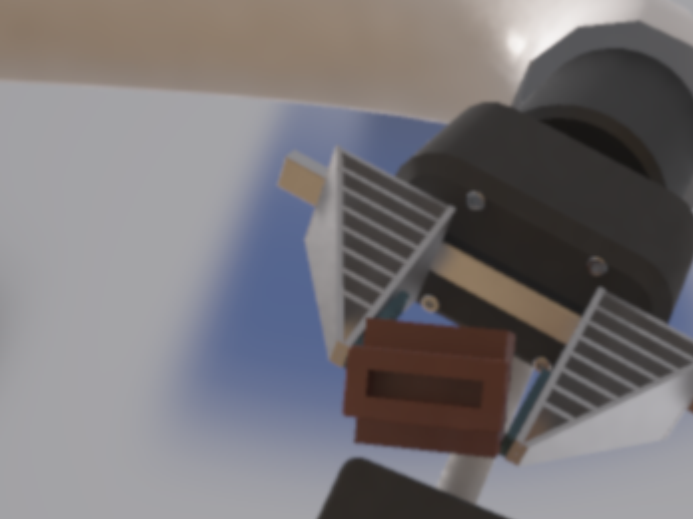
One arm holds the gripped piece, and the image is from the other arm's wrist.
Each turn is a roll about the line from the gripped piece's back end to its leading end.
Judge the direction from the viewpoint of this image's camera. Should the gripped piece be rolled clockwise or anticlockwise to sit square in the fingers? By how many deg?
23 degrees clockwise
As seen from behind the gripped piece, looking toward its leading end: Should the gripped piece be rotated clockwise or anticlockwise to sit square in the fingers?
Anticlockwise
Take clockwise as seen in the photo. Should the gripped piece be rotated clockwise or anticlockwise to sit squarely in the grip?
Clockwise
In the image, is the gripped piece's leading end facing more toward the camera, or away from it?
Toward
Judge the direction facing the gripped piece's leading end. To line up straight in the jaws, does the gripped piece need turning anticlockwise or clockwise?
Clockwise
